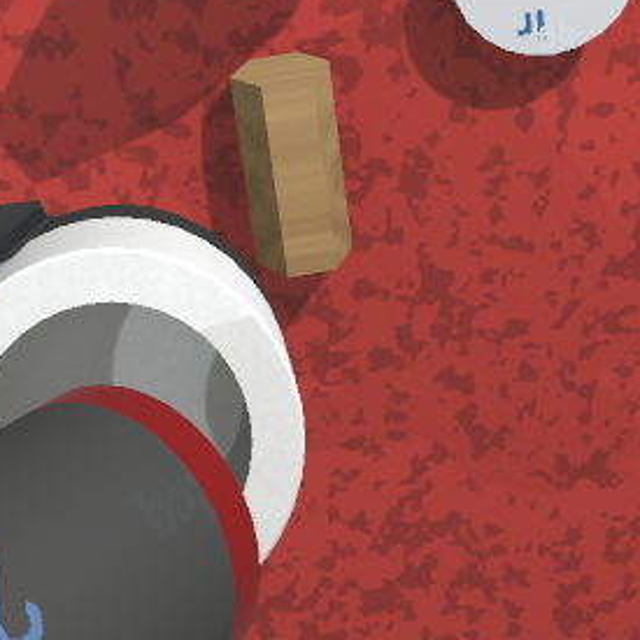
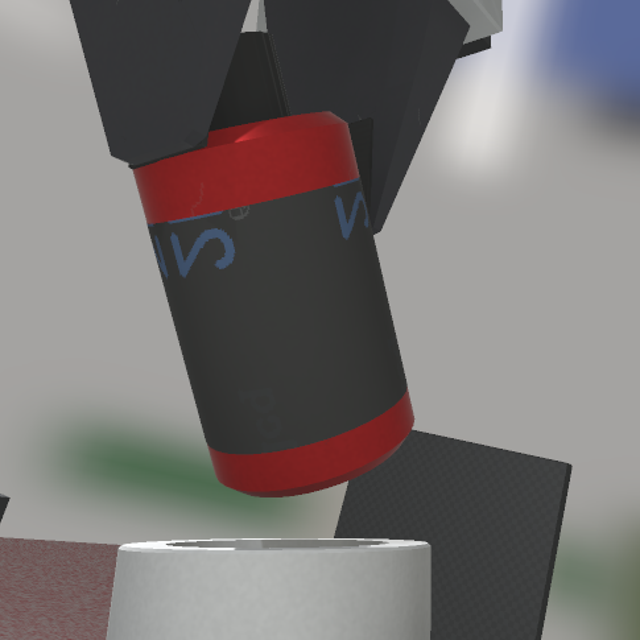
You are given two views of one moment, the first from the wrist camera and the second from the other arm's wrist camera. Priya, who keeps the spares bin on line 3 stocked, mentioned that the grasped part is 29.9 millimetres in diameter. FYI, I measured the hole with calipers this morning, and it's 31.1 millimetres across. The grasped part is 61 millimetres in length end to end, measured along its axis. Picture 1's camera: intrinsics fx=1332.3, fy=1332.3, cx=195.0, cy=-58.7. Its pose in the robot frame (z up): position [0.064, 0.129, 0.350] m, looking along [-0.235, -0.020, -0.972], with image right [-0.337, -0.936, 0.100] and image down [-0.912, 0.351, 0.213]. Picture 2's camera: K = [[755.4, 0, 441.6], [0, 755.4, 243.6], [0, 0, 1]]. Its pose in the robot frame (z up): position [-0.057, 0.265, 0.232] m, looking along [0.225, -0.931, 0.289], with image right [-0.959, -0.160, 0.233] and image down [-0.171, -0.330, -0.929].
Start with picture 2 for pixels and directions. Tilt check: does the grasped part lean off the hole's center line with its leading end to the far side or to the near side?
far side
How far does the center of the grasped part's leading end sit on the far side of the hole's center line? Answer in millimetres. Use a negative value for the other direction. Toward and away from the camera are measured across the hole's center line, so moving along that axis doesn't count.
0
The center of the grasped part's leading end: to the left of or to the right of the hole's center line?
right
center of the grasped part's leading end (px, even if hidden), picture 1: (136, 526)
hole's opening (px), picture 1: (110, 443)
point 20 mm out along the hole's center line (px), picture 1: (101, 521)
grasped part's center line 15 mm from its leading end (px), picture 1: (49, 596)
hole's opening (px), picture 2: (280, 543)
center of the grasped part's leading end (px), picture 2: (319, 453)
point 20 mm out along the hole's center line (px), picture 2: (290, 401)
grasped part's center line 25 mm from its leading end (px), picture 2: (279, 292)
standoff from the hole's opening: 12 mm
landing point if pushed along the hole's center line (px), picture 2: (315, 542)
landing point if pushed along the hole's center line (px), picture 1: (139, 477)
